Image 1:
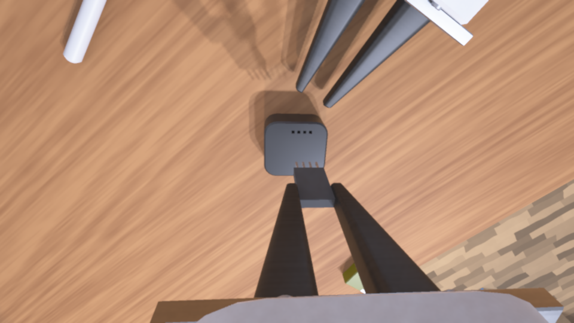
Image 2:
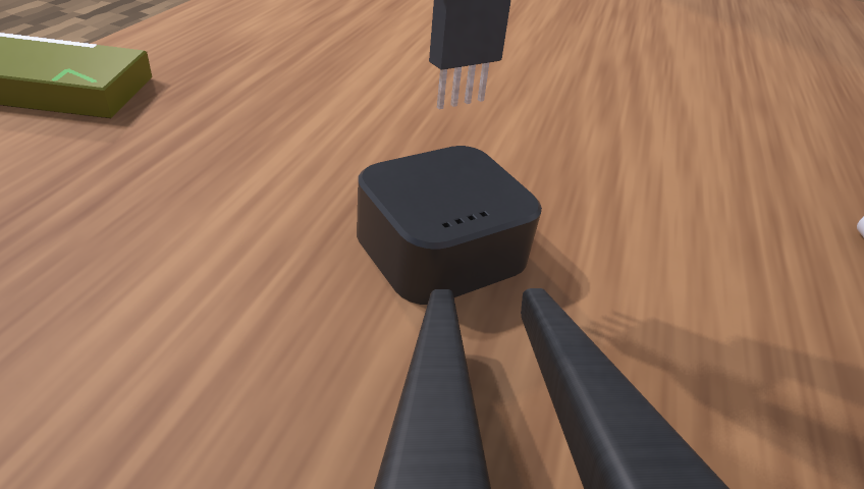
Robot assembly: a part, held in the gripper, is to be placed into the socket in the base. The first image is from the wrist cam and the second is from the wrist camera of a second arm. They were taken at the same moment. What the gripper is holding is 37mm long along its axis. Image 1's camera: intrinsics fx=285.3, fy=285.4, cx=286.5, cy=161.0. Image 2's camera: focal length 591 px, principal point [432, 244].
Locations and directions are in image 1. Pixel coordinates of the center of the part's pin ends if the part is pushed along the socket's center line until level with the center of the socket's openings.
[301, 145]
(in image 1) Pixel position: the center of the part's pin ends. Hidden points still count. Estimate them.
[306, 162]
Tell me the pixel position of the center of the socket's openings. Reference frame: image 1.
[301, 132]
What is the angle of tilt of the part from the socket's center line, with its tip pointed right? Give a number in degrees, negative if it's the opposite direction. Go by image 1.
1
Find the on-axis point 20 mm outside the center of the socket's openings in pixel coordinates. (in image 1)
[305, 144]
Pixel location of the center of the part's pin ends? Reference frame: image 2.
[460, 104]
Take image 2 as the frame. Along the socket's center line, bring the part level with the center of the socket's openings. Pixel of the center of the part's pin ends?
[446, 199]
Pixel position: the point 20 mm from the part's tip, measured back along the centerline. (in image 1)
[311, 182]
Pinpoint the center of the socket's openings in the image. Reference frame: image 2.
[465, 218]
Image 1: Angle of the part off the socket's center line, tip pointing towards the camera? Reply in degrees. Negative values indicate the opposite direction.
2
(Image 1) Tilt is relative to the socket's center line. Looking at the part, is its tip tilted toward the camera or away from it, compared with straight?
toward
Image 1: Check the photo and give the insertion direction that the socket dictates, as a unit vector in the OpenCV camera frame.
[-0.06, -0.42, 0.91]
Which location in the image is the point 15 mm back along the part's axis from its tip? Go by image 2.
[469, 33]
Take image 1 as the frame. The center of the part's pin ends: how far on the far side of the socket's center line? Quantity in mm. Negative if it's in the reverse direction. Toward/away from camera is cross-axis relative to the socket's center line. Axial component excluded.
8
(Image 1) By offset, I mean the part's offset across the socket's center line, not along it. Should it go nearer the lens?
Yes
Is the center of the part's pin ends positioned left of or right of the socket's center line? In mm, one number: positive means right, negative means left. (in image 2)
-5
